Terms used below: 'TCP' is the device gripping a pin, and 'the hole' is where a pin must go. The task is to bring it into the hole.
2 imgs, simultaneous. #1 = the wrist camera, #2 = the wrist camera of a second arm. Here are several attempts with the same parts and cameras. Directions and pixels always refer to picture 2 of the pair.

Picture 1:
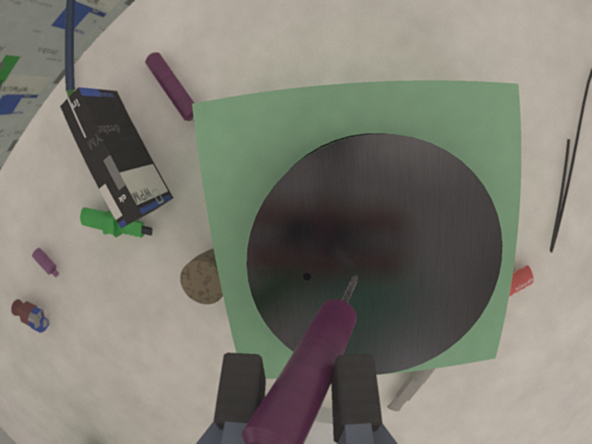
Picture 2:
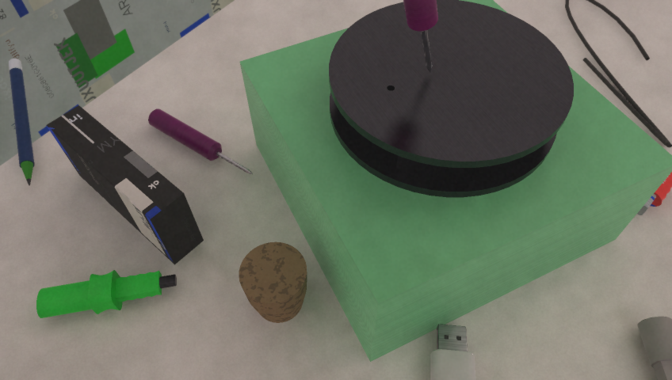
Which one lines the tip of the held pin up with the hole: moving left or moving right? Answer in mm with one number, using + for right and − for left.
-14.5

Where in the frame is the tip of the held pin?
[430, 72]

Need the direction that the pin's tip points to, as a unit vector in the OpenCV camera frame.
[0.25, 0.48, 0.84]

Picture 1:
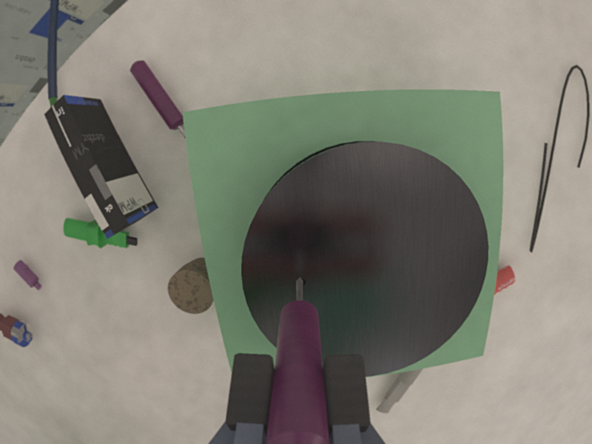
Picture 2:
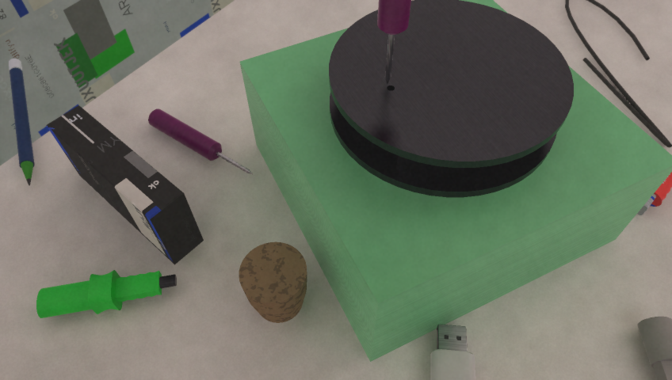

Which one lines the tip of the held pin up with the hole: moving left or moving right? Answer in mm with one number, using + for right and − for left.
1.6

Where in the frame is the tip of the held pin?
[387, 83]

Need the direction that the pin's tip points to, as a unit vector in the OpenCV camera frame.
[0.01, 0.59, 0.80]

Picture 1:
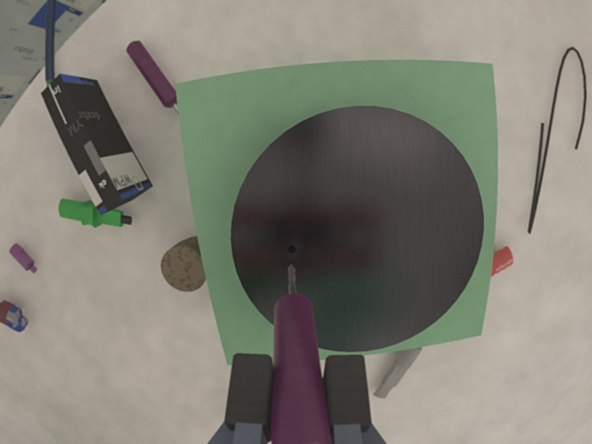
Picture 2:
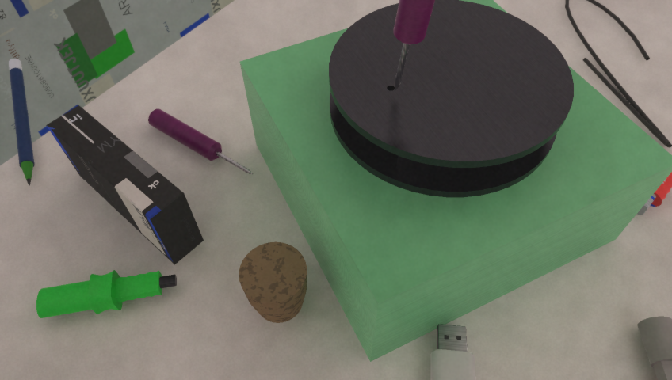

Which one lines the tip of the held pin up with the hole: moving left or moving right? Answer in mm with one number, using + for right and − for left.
-1.9

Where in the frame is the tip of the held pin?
[395, 90]

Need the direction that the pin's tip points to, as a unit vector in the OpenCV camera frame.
[-0.07, 0.54, 0.84]

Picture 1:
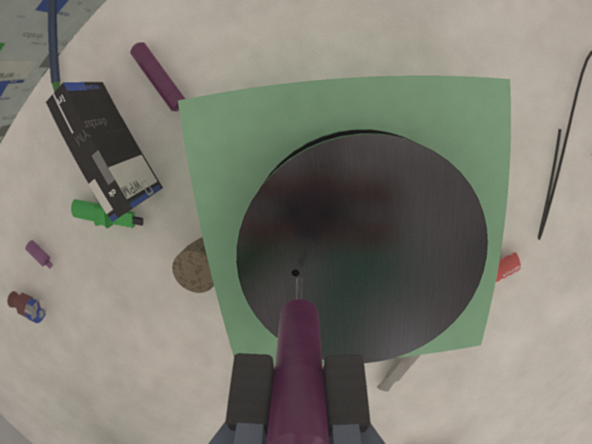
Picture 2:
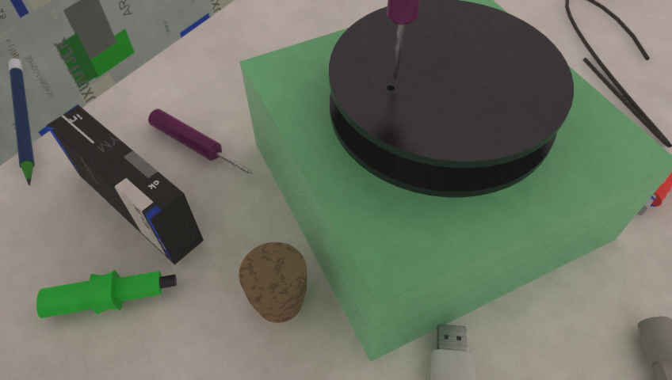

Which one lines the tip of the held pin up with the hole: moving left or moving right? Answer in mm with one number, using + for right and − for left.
-1.3

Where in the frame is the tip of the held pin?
[394, 80]

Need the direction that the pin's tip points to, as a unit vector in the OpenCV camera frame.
[-0.01, 0.67, 0.74]

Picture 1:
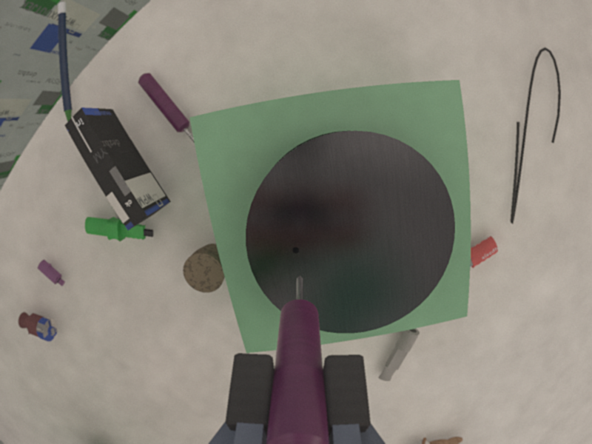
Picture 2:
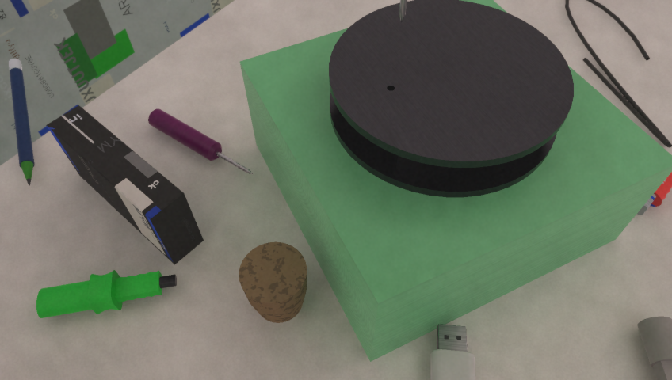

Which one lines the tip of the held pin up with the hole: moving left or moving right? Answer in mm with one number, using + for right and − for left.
-1.4

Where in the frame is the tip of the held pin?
[401, 22]

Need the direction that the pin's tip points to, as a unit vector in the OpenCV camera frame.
[0.01, 0.59, 0.80]

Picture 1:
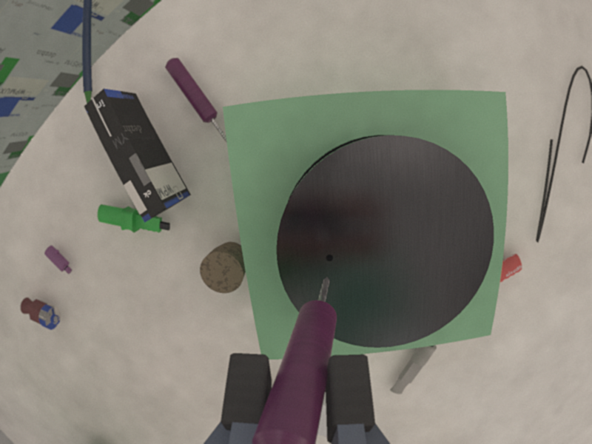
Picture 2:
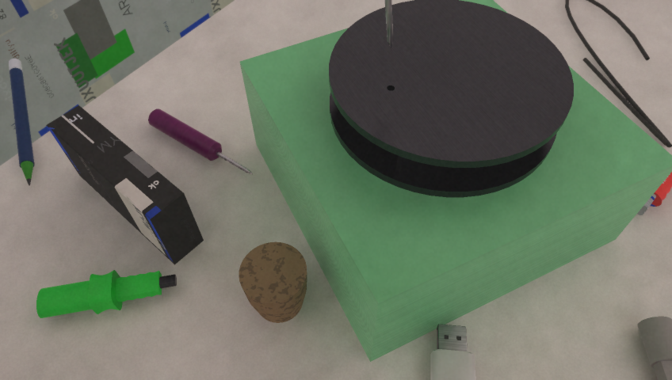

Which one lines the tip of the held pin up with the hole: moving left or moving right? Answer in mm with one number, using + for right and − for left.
1.5

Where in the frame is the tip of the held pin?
[390, 47]

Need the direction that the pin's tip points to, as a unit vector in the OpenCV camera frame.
[0.13, 0.56, 0.82]
